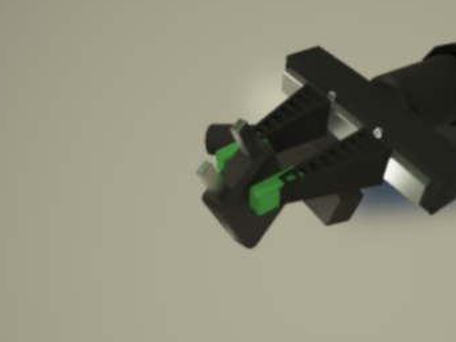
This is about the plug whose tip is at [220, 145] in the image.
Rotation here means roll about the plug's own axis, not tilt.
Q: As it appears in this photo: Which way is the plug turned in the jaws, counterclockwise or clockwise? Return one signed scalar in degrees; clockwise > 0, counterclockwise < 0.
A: -16

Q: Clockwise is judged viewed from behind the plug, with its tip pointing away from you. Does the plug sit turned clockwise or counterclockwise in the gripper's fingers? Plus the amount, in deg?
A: 16 degrees clockwise
